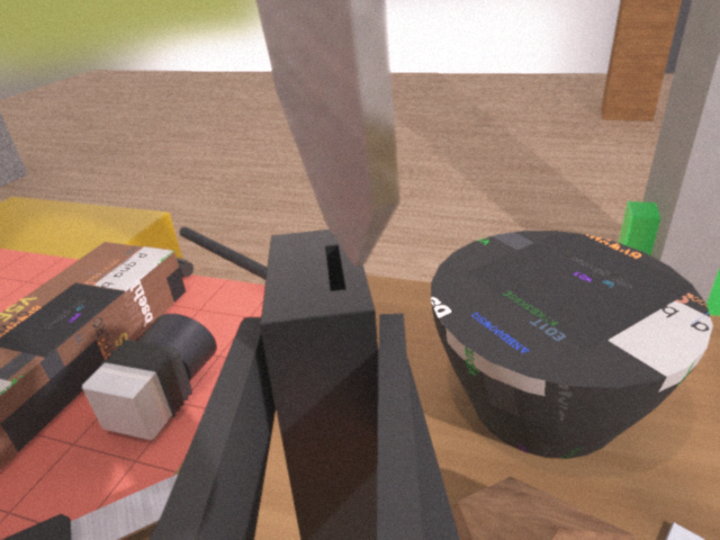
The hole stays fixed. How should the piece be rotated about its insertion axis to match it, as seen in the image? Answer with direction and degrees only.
clockwise 16 degrees
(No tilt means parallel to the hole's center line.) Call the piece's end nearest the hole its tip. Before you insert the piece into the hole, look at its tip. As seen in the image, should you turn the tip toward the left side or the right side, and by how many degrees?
The left side, 3 degrees
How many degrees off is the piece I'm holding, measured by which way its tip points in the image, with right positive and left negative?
3°
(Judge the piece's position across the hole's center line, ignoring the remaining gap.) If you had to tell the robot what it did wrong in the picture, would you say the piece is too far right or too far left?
I'd say it's too far right.
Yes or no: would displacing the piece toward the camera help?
No
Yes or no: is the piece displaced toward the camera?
Yes
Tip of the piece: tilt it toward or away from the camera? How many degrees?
Toward, 15°
